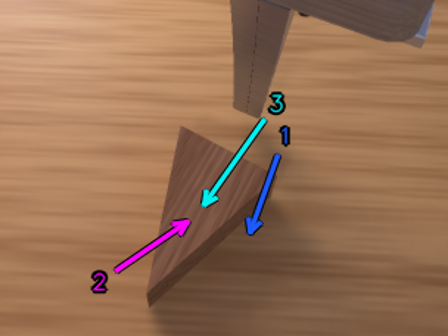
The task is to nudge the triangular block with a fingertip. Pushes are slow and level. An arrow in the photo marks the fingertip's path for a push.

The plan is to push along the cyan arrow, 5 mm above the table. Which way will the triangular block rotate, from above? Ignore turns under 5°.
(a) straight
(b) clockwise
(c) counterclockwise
a

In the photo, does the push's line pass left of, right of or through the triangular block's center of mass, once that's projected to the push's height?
Through it

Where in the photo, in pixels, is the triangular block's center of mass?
[202, 202]

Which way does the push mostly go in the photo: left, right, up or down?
down

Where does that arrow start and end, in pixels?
From [263, 120] to [204, 204]
